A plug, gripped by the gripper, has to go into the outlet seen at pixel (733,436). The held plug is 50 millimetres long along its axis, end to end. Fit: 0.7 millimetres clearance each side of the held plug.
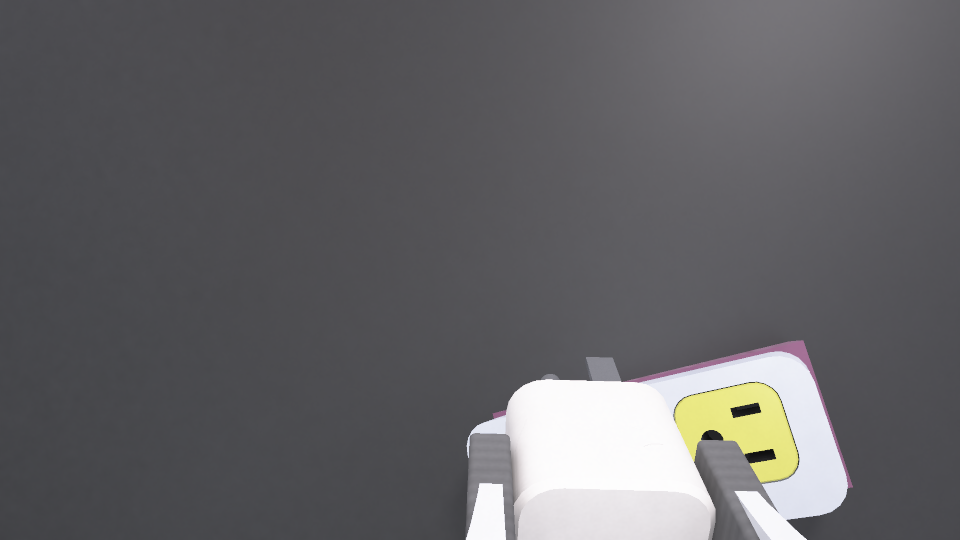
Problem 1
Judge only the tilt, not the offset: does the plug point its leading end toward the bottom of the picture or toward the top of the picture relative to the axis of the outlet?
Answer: up
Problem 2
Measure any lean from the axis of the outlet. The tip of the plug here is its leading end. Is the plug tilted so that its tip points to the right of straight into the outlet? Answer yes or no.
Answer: no
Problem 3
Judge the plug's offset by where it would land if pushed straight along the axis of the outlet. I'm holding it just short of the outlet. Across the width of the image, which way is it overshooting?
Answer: To the left.
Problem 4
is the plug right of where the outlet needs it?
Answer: no
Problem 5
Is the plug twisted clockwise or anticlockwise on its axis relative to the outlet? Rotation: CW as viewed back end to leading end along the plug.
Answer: clockwise
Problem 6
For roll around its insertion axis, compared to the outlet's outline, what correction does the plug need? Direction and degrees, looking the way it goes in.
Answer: Counterclockwise 23°
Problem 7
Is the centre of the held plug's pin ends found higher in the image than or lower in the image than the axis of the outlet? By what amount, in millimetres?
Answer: higher, 18 mm
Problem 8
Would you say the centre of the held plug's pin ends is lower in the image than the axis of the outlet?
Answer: no
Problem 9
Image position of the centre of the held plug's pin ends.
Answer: (574, 382)
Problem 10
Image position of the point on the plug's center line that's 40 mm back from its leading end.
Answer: (602, 497)
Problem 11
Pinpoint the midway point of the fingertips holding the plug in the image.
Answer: (598, 482)
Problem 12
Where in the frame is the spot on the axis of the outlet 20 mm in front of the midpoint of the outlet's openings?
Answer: (728, 449)
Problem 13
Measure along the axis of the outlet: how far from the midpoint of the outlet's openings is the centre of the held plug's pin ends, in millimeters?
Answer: Unclear when looking along the axis: roughly 36 to 57 mm. A look from the side would help.
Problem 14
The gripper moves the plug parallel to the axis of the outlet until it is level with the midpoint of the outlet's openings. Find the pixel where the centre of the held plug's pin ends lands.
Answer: (618, 368)
